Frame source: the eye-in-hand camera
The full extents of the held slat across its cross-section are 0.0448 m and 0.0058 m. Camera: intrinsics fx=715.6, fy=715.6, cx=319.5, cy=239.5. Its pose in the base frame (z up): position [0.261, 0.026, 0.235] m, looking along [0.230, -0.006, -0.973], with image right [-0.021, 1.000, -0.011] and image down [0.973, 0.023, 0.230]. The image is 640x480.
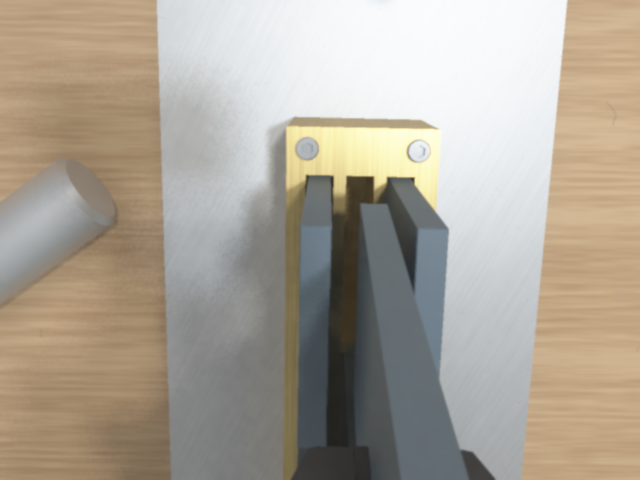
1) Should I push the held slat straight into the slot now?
Not yet. Tilt the held slat's tail end 3° toward the camera, pivoting on its tip. Move the held slat 1 mm left. Then guide it straight in.

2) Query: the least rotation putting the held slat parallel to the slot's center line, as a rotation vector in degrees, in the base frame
[0, -3, 0]

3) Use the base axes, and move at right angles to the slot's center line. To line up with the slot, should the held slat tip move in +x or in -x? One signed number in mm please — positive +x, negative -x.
0

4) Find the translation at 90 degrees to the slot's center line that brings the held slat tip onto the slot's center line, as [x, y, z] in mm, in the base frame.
[0.0, -1.3, 0.0]
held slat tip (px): [369, 300]
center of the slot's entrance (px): [357, 261]
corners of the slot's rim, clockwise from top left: [346, 175], [374, 176], [368, 342], [341, 341]
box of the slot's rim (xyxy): [341, 175, 374, 342]
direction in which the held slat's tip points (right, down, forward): [0.02, -0.29, 0.96]
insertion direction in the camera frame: [0.01, -0.23, 0.97]
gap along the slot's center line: 34 mm
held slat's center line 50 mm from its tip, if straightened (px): [387, 400]
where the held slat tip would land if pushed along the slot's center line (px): [362, 261]
